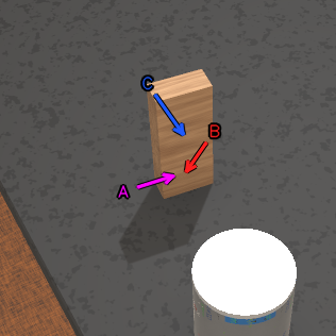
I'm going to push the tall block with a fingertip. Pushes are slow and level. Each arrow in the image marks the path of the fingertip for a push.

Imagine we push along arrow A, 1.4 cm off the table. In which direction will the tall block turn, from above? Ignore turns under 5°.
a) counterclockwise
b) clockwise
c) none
c

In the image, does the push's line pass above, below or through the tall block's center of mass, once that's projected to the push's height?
Through it

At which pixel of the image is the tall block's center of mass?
[181, 136]

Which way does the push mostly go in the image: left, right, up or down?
right

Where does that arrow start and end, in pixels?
From [138, 187] to [173, 176]
